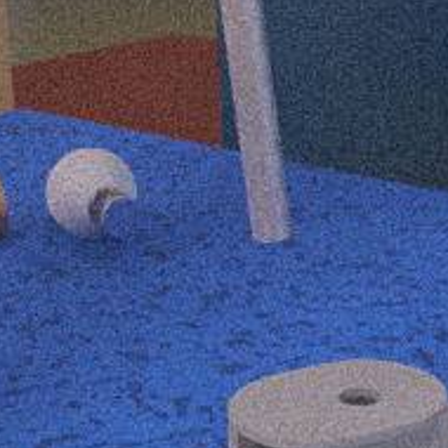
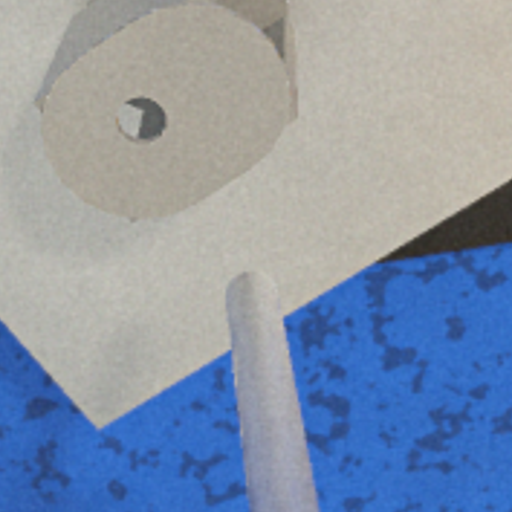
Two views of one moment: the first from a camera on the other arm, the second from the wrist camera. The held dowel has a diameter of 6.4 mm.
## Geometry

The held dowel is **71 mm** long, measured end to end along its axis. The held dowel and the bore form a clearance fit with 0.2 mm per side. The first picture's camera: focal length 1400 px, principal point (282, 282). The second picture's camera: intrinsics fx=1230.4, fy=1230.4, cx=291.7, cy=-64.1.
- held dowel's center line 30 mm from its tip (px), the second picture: (276, 462)
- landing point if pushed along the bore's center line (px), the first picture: (275, 362)
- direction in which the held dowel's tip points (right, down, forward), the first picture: [0.12, 0.93, 0.34]
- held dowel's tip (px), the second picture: (251, 294)
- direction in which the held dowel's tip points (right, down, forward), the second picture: [-0.12, -0.27, 0.95]
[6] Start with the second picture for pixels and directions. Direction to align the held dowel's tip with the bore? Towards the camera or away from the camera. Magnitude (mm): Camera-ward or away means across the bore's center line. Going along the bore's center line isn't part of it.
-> towards, 10.4 mm
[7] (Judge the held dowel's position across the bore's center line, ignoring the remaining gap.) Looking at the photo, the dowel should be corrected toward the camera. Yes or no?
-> Yes
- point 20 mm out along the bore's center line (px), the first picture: (359, 277)
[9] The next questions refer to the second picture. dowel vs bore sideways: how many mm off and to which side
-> 16.8 mm, right
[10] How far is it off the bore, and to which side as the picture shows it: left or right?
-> 16.8 mm to the right
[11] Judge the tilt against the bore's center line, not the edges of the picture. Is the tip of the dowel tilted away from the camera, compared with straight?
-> Yes
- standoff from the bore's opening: 22.2 mm
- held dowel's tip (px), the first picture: (272, 235)
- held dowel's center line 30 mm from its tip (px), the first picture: (248, 52)
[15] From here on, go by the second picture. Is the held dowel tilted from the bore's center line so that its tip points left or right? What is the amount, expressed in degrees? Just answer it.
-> left, 6 deg
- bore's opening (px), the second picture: (141, 120)
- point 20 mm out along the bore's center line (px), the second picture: (124, 192)
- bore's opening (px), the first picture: (360, 396)
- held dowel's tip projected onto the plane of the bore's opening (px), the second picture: (254, 203)
